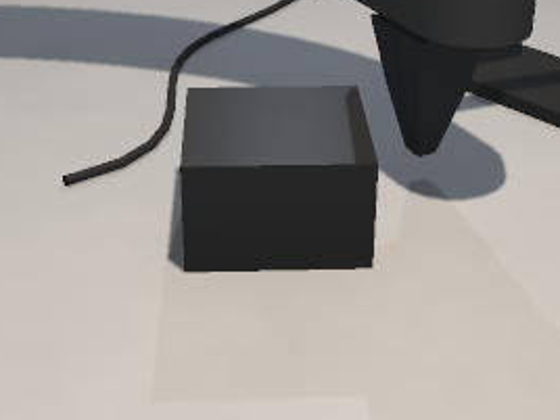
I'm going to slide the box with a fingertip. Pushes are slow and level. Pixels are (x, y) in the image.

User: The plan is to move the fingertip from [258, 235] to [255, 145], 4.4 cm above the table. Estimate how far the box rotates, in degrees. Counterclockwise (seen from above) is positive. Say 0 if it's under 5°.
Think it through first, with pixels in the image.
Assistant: In the image, it goes mostly up.
The center of mass is at [275, 173]. Projected to the push's height, it's at [275, 138].
The push's line passes left of the center of mass.
Pushing up, left of the center of mass, turns it clockwise.
Answer: -11
